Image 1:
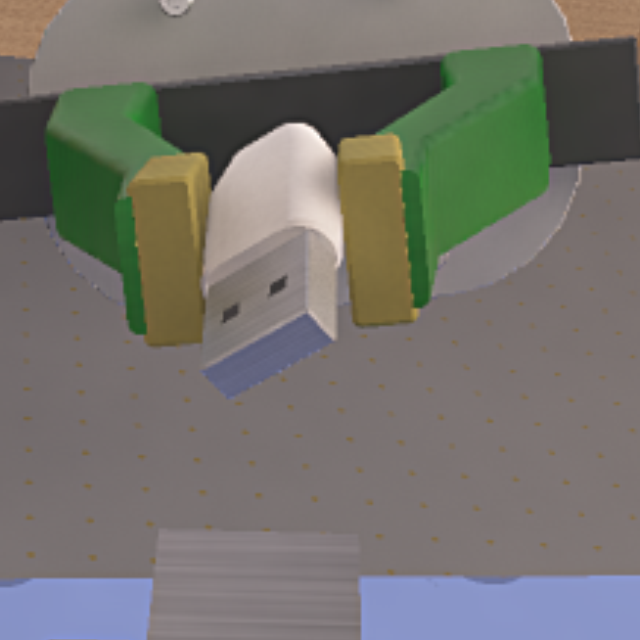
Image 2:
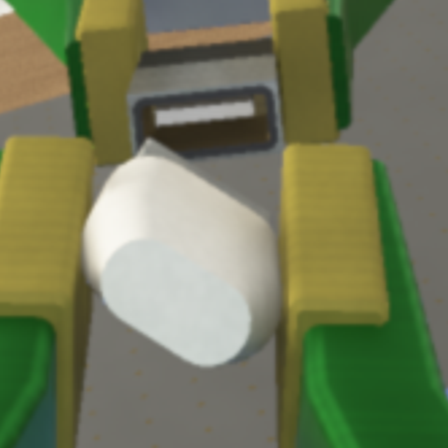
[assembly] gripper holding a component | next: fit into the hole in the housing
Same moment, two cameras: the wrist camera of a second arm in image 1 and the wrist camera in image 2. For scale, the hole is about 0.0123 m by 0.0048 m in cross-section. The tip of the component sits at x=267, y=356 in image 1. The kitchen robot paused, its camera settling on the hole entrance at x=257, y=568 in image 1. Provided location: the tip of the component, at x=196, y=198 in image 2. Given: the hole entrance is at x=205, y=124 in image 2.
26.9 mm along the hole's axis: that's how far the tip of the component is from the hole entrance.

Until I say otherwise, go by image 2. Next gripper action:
Tilt the component's rear end 4° toward the bottom of the picture, pivoting on its tip. Roll it 38° anticlockwise, as seen from its rear end. Then slide it straight in.
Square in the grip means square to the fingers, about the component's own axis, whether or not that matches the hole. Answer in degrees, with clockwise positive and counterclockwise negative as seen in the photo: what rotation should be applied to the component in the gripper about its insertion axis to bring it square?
-30°
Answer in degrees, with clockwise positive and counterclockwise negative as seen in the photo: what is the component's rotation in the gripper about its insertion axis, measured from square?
+30°
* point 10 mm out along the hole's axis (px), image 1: x=261, y=482
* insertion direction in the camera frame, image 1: [0.00, 0.49, -0.87]
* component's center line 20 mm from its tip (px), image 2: x=184, y=257
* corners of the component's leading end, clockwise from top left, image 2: x=148, y=136, x=272, y=213, x=243, y=261, x=119, y=183
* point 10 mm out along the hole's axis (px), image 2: x=202, y=148
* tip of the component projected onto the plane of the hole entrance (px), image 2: x=204, y=123
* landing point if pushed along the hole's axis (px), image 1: x=258, y=568
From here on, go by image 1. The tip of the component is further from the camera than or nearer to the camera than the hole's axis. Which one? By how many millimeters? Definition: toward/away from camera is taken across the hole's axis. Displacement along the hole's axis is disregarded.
0.0 mm
